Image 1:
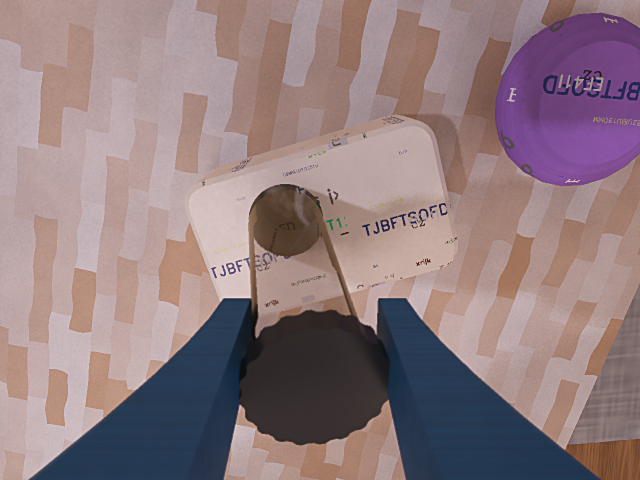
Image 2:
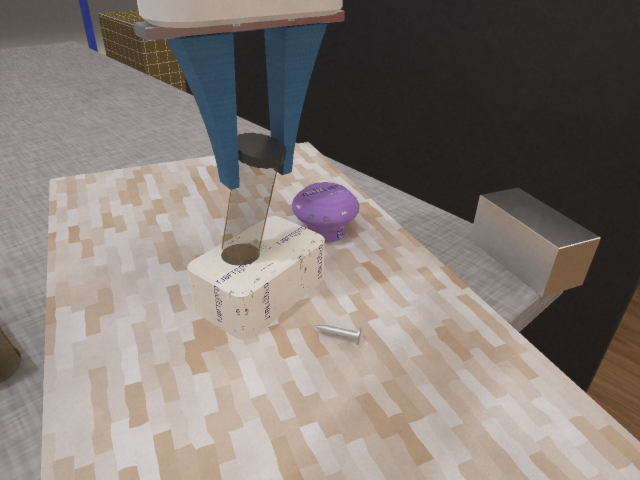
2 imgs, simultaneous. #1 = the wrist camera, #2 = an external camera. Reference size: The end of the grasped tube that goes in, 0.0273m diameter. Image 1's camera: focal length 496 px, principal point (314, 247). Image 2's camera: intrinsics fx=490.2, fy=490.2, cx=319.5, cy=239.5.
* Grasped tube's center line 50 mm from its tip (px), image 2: (251, 191)
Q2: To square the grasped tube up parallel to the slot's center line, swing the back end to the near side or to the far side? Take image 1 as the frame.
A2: Near side
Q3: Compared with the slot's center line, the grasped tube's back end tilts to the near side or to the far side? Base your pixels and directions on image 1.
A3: Far side
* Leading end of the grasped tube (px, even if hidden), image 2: (240, 249)
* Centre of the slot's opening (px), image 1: (286, 220)
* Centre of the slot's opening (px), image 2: (240, 254)
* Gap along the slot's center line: 4.0 mm
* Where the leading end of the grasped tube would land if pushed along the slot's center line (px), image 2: (240, 254)
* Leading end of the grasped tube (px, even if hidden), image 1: (285, 223)
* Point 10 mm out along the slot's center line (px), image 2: (239, 242)
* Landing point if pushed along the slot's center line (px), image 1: (286, 221)
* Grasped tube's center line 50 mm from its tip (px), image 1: (300, 300)
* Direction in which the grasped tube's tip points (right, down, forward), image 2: [-0.24, 0.78, 0.58]
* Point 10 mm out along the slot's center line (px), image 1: (284, 228)
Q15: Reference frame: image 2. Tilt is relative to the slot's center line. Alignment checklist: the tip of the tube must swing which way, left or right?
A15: right
